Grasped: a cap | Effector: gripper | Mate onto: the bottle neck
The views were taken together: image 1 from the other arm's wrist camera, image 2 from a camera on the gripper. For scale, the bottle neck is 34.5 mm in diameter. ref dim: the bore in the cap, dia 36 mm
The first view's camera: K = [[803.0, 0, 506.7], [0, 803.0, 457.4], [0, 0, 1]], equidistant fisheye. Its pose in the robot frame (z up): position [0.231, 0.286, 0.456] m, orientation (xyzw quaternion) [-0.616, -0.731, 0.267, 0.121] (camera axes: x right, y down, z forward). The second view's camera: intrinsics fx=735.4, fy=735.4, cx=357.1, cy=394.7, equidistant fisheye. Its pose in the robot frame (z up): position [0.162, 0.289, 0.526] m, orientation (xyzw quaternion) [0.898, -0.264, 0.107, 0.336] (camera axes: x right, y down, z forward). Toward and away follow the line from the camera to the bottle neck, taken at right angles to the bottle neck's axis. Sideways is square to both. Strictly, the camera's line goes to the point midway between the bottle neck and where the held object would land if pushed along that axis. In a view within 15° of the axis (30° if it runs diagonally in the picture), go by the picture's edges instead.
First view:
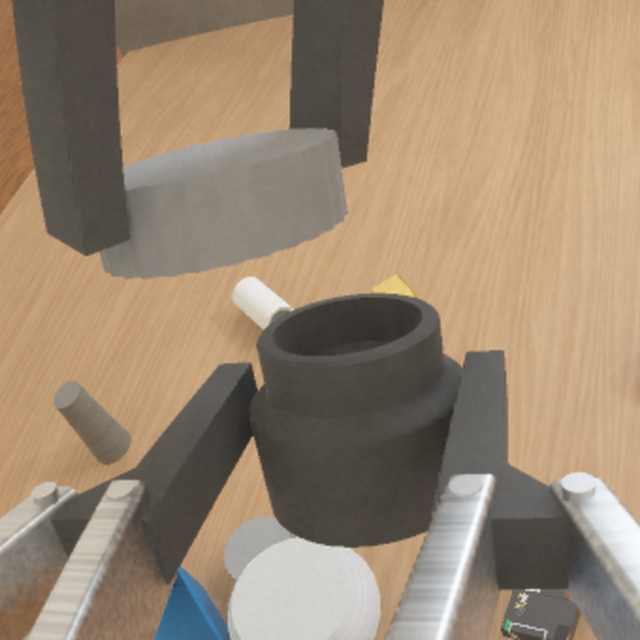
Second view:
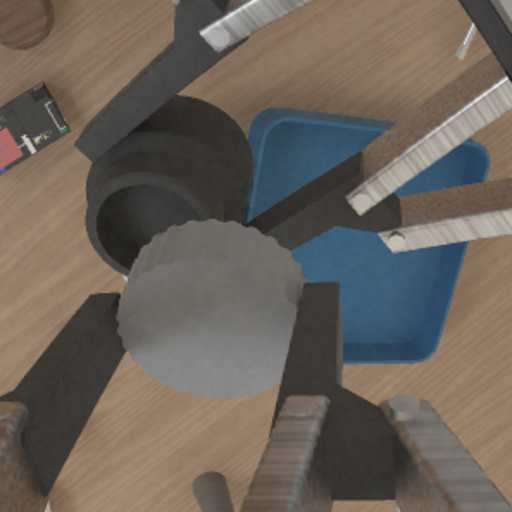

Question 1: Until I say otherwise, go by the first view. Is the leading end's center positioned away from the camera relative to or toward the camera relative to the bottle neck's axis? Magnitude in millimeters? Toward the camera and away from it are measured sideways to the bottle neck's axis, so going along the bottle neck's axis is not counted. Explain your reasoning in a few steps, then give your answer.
The first view: leading end at [224, 234], bottle neck at [346, 324]
The second view: leading end at [219, 294], bottle neck at [149, 232]
Let g be the gap along the axis, d the offset away from the first view's camera, and s the offset to the right in the first view
s ≈ -18.1 mm
In the first view it looks 17.6 mm out along the axis: 0.94 g + 0.35 d + 0.02 s = 17.6
In the second view it looks 6.9 mm out along the axis: 0.62 g + 0.78 d - 0.08 s = 6.9
Solving: g = 23.4 mm, d = -11.6 mm
Answer: 11.6 mm toward

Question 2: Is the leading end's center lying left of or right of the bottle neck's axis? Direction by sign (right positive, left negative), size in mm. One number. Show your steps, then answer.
Leading end at [224, 234], bottle neck at [346, 324]
Gap along the axis ≈ 23.8 mm
Pushed straight on, it lands at [251, 368]
Its miss has a component of 102.0 px left
Scale that way ≈ 5.62 px/mm
Offset = 102.0 / 5.62 = 18.1 mm
Answer: -18.1

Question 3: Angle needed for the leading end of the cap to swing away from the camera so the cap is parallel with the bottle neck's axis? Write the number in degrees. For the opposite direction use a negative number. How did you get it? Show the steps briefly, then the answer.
If it were straight, the cap would be seen about 77° from end-on
It's seen about 77° from end-on
Its back end leans 77 - 77 = 0°
Answer: 0
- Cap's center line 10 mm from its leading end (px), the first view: [212, 174]
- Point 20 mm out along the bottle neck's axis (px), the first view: [331, 220]
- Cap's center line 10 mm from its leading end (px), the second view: [211, 325]
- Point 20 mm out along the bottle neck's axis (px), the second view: [129, 283]
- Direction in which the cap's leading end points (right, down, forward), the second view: [0.02, -0.74, 0.67]
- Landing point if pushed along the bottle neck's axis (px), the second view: [235, 231]
